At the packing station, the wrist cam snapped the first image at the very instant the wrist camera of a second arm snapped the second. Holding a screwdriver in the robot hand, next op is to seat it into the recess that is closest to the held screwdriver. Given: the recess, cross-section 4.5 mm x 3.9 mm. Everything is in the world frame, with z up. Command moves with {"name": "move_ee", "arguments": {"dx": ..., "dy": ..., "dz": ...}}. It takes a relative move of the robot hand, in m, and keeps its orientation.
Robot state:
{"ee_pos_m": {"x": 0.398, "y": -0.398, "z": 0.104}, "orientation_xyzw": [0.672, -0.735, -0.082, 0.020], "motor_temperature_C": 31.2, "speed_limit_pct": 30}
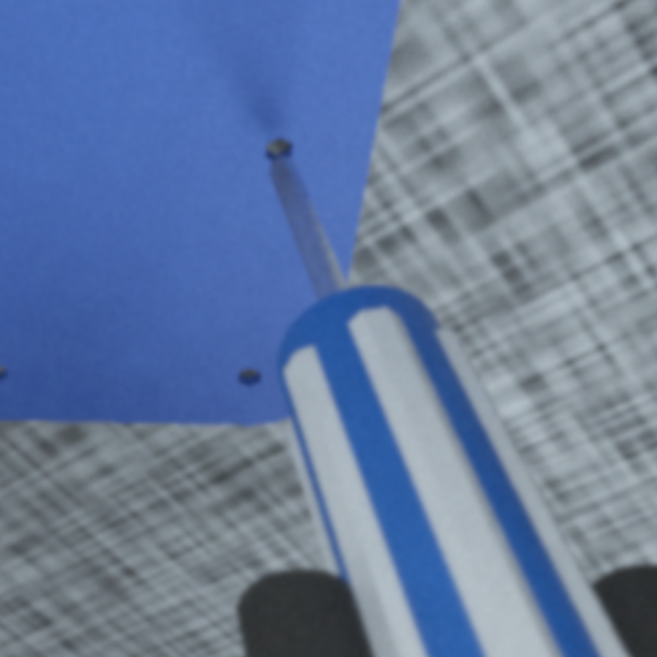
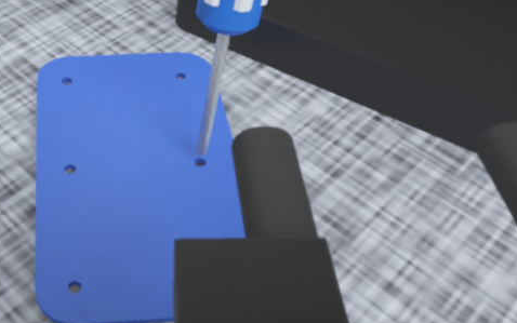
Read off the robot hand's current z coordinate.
0.104
